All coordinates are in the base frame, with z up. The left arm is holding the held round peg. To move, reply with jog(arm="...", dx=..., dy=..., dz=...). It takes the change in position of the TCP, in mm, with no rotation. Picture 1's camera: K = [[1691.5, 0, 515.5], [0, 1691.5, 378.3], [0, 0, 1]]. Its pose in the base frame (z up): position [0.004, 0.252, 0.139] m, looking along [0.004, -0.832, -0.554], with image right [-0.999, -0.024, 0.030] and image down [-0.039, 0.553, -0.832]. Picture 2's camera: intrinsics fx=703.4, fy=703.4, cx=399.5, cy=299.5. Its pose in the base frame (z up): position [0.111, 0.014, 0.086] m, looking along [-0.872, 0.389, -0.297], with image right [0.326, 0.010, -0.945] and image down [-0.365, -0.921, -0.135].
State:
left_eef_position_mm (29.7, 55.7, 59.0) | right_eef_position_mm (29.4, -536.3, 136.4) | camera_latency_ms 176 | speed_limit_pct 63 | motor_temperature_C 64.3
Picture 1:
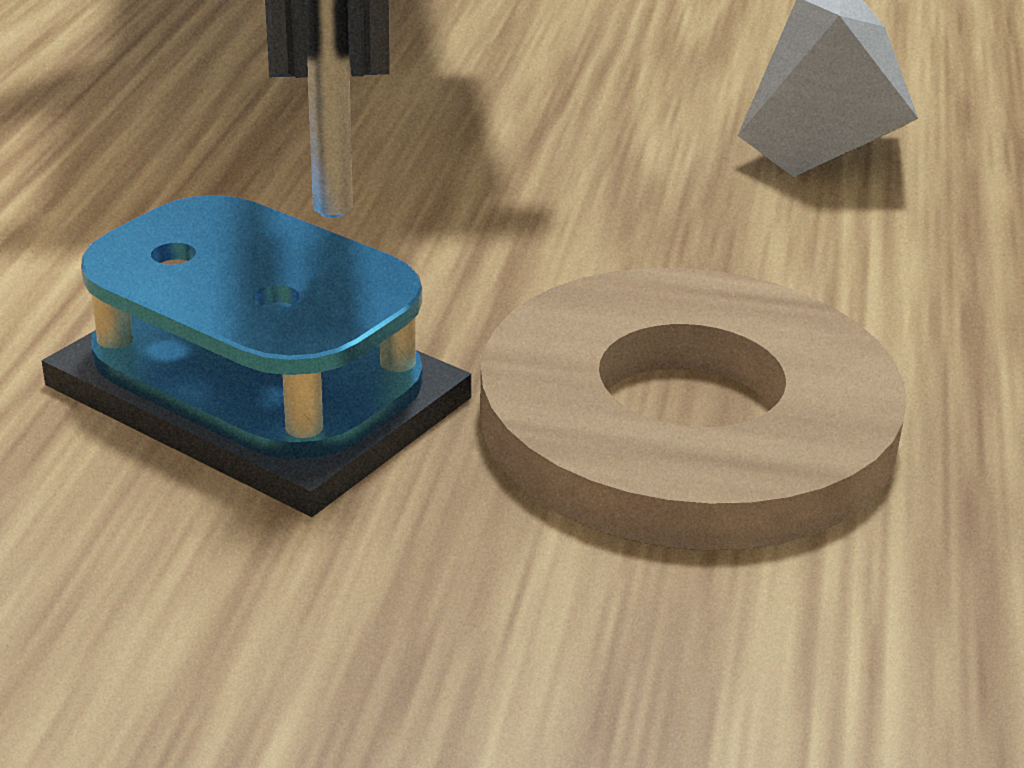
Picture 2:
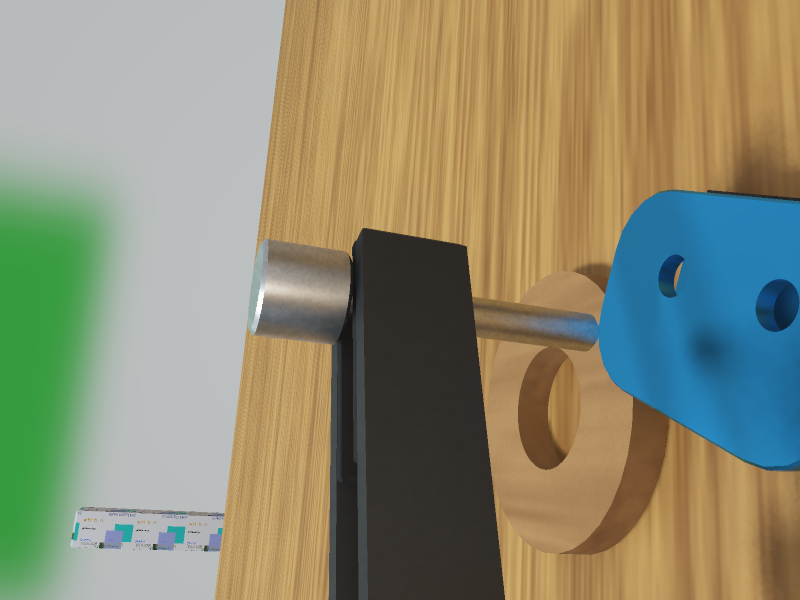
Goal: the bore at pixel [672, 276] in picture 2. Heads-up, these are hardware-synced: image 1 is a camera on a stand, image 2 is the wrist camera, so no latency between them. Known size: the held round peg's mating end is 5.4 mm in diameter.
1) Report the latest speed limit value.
63%

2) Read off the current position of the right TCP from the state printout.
(29.4, -536.3, 136.4)

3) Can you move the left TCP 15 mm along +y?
jog(arm="left", dx=0.0, dy=15.0, dz=0.0)
